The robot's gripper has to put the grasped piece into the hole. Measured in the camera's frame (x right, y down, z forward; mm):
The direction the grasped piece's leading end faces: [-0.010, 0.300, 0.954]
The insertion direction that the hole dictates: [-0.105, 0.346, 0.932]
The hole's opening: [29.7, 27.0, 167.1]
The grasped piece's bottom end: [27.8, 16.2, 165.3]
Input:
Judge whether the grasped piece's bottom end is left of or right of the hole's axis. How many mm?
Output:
left, 2.4 mm
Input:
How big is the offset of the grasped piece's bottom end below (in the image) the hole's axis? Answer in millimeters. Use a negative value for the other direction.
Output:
-9.5
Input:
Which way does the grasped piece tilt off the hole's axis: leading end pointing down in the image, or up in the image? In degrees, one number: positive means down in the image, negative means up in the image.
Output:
-2.9
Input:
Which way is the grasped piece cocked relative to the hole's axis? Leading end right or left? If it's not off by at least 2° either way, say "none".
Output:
right
